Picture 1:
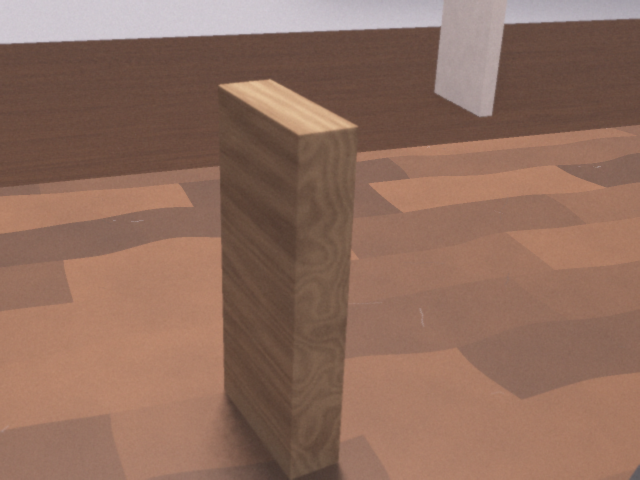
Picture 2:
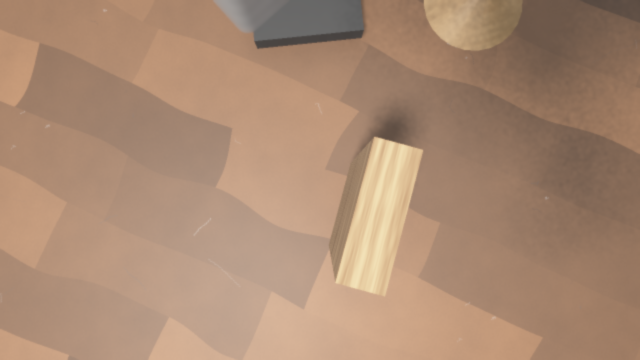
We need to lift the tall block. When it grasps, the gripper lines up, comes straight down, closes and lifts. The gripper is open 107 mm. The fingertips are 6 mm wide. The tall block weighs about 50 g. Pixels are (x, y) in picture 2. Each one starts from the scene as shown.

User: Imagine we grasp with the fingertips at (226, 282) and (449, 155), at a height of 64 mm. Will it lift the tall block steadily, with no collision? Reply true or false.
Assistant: true

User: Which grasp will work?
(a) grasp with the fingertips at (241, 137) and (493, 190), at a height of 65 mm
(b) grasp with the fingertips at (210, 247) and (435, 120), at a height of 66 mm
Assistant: (a)

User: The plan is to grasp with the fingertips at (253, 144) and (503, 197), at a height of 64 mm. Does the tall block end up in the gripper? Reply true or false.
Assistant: true

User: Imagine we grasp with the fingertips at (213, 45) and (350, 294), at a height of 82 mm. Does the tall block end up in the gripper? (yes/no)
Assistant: no

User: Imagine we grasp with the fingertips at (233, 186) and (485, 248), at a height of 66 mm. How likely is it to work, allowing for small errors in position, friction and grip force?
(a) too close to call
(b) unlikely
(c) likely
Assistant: c

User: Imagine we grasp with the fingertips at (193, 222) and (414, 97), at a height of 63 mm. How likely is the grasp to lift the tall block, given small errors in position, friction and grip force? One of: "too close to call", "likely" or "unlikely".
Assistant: unlikely
